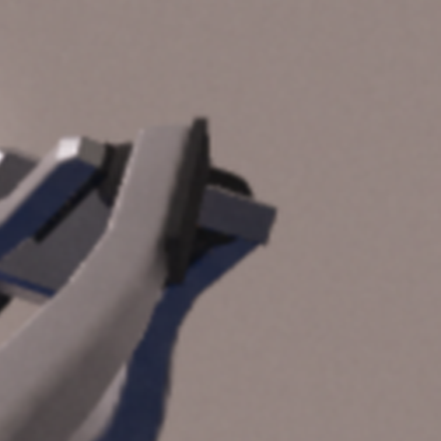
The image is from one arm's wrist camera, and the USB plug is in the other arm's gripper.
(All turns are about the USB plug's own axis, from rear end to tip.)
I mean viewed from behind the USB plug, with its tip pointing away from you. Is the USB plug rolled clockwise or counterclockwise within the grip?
clockwise
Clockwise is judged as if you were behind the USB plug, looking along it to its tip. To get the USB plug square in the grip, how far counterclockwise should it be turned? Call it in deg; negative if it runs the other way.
5
